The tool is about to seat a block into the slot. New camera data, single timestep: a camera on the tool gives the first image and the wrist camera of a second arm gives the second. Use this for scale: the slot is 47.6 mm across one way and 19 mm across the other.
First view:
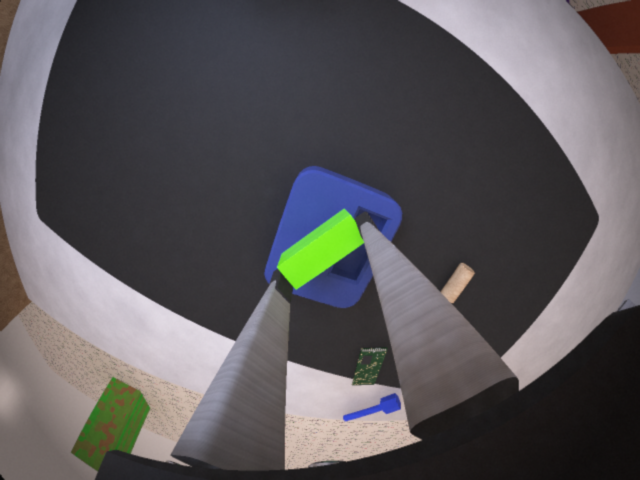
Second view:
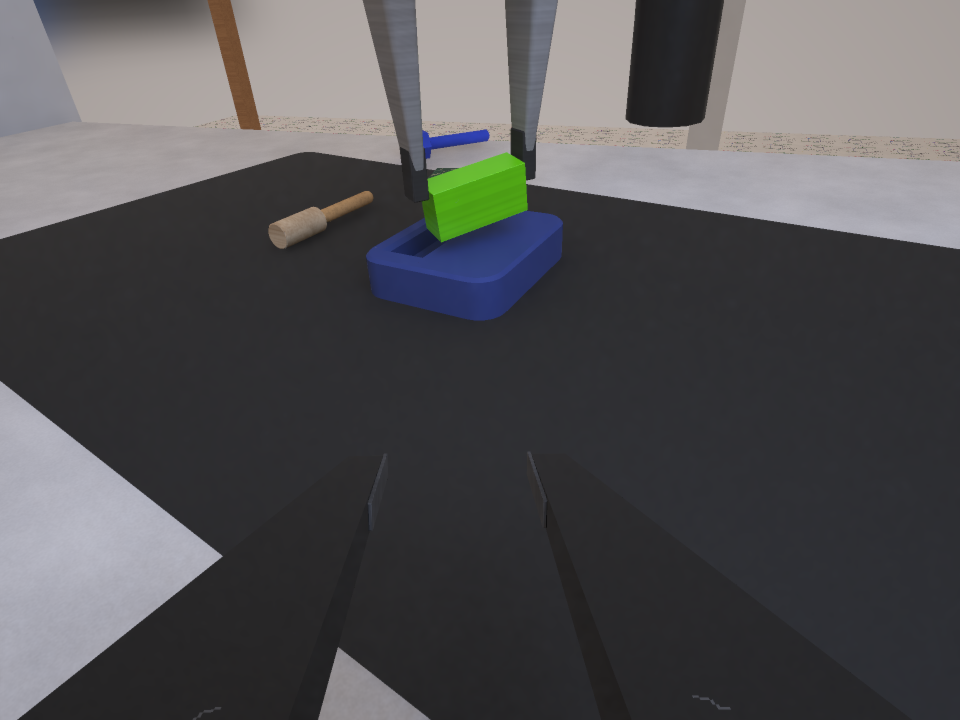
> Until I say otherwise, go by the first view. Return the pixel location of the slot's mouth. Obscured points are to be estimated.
[358, 248]

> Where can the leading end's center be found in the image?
[320, 241]

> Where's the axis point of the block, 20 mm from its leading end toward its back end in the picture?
[321, 252]

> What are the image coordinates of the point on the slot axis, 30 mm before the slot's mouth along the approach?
[365, 274]

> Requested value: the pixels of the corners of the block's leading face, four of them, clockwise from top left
[281, 253], [344, 208], [359, 230], [297, 273]

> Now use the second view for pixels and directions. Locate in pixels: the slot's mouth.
[432, 234]

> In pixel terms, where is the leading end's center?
[477, 219]

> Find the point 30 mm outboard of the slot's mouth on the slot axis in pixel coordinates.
[426, 171]

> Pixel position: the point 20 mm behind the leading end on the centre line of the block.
[472, 177]

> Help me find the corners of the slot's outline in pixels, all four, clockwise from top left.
[387, 249], [442, 216], [473, 221], [421, 255]

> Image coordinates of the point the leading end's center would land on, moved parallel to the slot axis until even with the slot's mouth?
[478, 242]

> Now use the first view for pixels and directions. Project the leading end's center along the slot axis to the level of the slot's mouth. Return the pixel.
[320, 234]

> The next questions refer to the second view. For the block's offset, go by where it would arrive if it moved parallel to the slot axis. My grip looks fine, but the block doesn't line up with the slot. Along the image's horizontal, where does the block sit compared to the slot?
To the right of it.

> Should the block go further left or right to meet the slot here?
left

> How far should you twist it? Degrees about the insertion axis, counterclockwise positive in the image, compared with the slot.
+33

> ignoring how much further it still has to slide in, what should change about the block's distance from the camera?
make it farther

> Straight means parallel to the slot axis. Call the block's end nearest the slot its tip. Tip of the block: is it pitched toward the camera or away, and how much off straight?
Away, 9°

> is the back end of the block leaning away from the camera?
no
